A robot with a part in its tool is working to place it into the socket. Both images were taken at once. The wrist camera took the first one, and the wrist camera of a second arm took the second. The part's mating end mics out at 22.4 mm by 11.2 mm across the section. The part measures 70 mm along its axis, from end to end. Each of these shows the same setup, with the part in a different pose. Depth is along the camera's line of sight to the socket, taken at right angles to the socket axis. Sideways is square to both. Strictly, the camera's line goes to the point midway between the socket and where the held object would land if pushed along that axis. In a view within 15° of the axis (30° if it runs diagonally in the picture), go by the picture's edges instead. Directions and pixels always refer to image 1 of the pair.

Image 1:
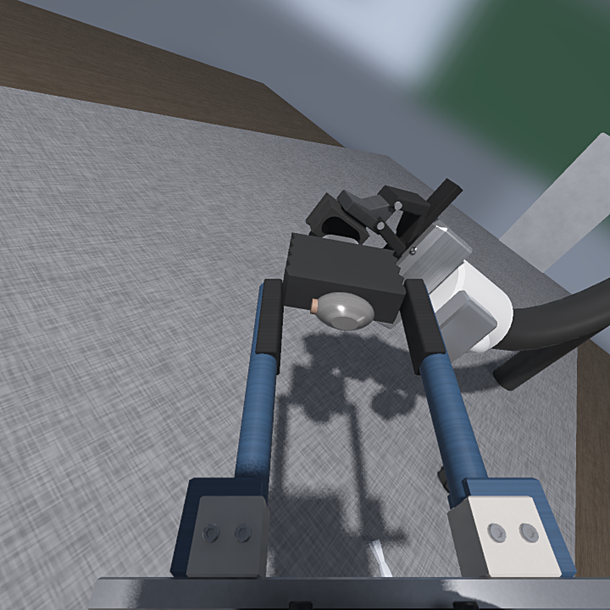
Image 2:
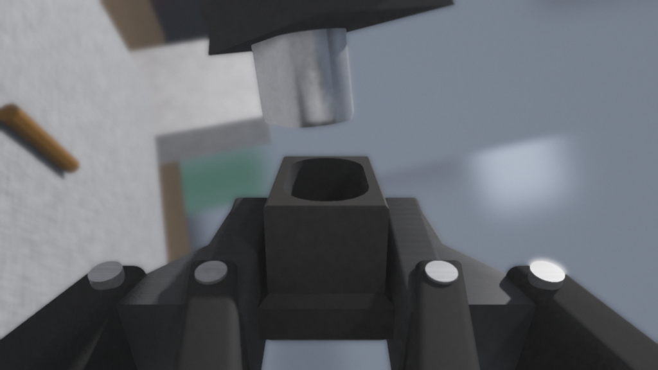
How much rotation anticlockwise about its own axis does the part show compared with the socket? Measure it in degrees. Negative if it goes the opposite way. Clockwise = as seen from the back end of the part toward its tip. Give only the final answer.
27

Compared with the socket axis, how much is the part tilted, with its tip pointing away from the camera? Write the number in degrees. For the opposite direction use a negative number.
-1

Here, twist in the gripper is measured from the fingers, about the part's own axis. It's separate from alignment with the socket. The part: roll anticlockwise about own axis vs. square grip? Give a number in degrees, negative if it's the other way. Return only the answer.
-10
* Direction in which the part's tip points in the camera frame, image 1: [0.04, -0.58, 0.81]
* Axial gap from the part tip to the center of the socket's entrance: 10.0 mm

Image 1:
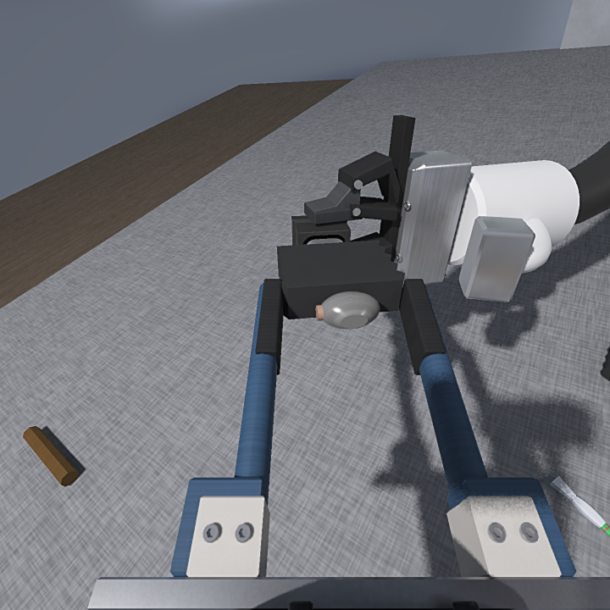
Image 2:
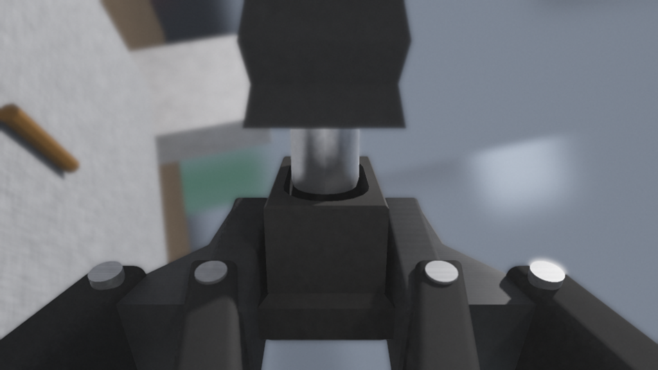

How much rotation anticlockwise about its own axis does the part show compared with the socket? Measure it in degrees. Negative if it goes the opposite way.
0

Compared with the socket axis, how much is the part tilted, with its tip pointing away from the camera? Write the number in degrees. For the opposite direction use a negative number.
0

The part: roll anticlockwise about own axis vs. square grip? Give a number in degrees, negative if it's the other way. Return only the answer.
0
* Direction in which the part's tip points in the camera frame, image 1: [-0.13, -0.55, 0.82]
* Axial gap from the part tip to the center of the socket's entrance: 0.4 mm

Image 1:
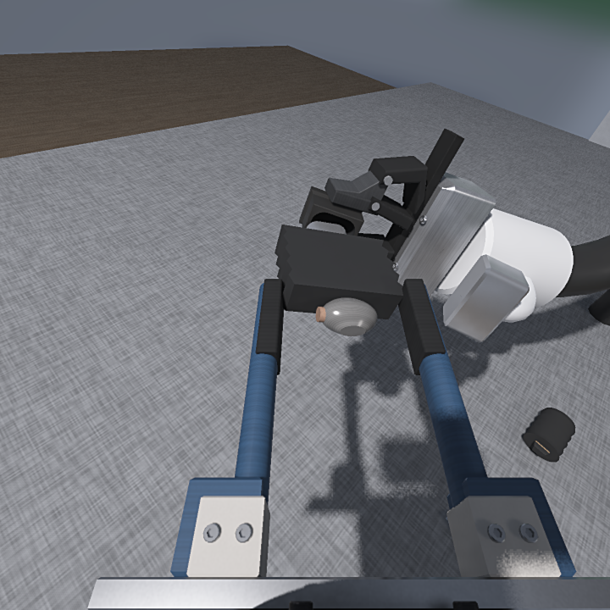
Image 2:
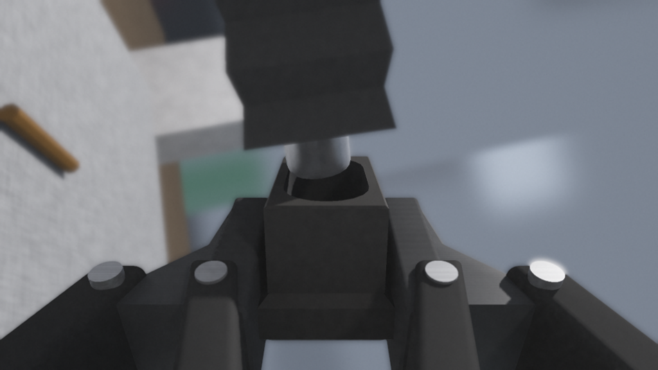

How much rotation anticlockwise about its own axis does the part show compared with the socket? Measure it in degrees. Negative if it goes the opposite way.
5

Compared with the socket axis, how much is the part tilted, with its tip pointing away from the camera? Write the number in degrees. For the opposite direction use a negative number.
-11

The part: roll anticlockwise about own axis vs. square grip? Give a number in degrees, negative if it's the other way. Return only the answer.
-15
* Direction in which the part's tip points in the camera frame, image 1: [-0.13, -0.72, 0.68]
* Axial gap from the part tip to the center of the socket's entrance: 3.4 mm

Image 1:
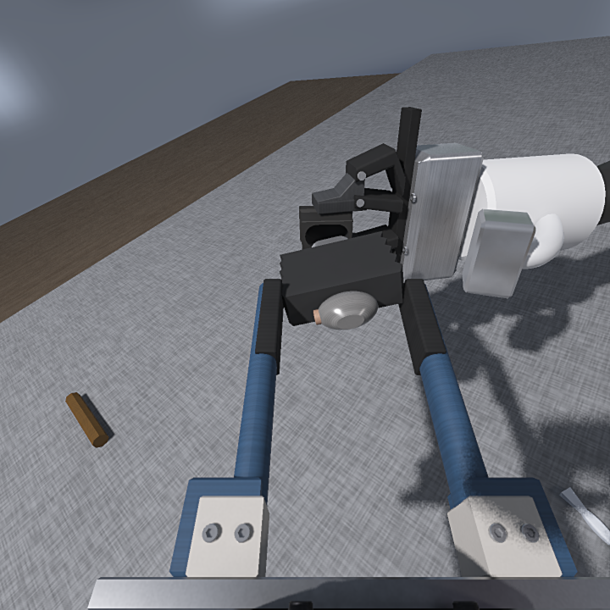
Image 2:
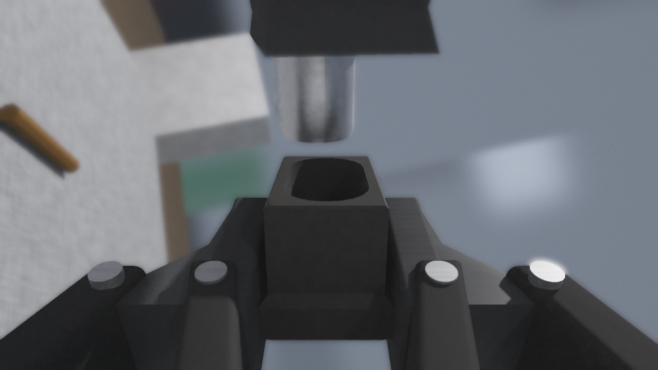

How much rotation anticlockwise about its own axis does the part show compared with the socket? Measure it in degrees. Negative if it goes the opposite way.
11

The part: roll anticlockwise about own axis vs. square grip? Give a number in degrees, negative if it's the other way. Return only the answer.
13
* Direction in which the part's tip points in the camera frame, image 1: [-0.06, -0.56, 0.83]
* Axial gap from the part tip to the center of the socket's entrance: 9.5 mm

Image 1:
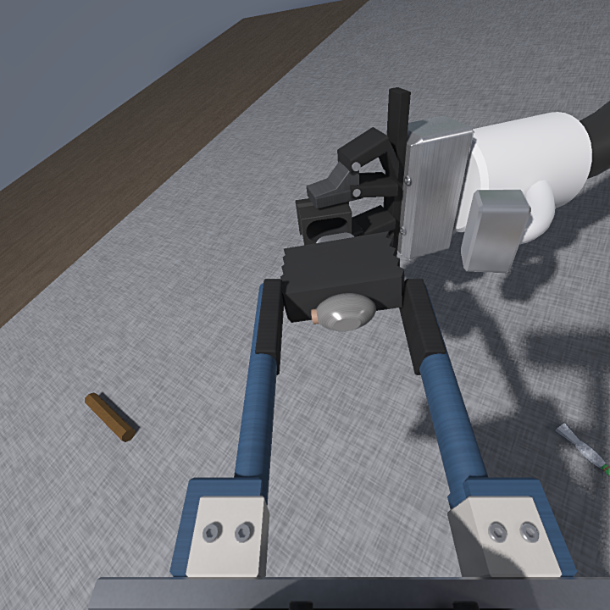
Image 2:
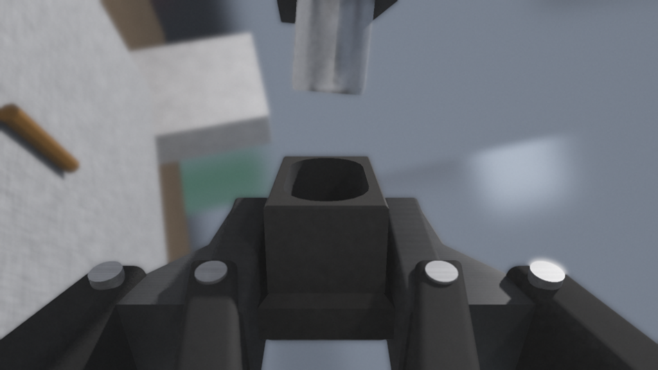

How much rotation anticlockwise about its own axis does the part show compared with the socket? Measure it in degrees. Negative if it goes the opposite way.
4

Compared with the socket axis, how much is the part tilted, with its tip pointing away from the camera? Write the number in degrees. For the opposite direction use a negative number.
6

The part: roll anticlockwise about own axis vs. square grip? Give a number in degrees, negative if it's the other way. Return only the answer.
10
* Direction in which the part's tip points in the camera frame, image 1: [0.00, -0.60, 0.80]
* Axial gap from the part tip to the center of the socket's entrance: 15.2 mm
